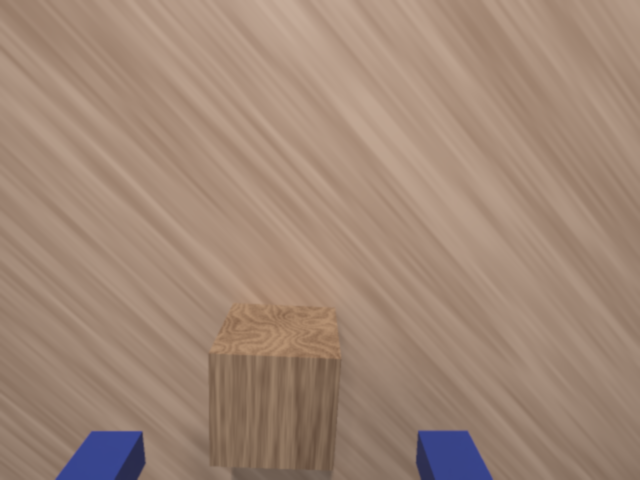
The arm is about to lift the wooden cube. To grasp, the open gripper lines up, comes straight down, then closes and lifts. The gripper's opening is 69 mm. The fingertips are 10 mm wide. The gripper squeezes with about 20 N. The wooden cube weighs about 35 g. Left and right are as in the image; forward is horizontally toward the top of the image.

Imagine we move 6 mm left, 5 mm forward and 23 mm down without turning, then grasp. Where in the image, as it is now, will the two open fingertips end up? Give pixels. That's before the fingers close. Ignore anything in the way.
(152, 378) and (379, 378)

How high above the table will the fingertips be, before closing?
35 mm

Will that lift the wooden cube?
Yes.
